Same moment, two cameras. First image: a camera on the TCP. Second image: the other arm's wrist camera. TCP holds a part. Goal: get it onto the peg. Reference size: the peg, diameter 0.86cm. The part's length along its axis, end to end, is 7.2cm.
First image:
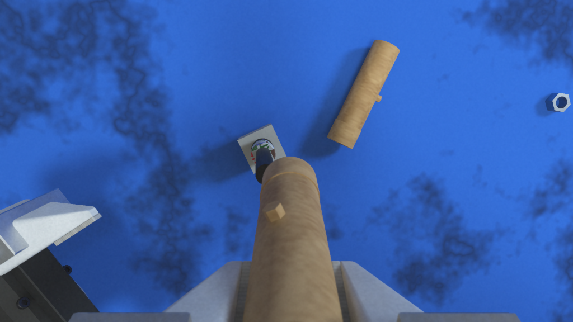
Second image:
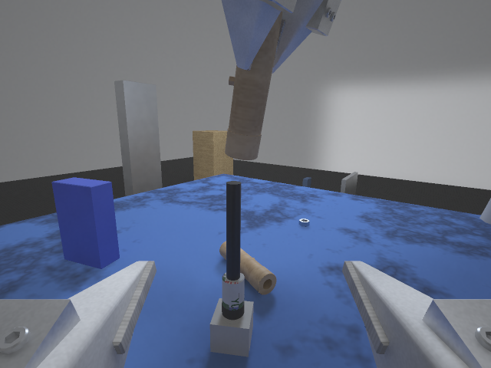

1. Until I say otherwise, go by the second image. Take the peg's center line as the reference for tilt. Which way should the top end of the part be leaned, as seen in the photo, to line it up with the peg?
Left

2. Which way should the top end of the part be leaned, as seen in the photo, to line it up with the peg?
Left

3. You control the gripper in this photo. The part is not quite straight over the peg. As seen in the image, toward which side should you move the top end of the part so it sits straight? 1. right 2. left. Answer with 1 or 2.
2

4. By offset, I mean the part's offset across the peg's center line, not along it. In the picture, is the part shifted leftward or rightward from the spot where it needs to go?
It's shifted rightward.

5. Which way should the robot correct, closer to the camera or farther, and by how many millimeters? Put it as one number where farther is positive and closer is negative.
-6.7 mm

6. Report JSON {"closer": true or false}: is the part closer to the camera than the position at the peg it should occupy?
{"closer": false}

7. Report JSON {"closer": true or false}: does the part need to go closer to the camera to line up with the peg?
{"closer": true}

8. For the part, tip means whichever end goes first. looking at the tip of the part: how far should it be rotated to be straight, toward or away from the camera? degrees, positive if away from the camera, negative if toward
-11.0°

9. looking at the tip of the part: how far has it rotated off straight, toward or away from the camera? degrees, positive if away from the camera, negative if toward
+11.0°
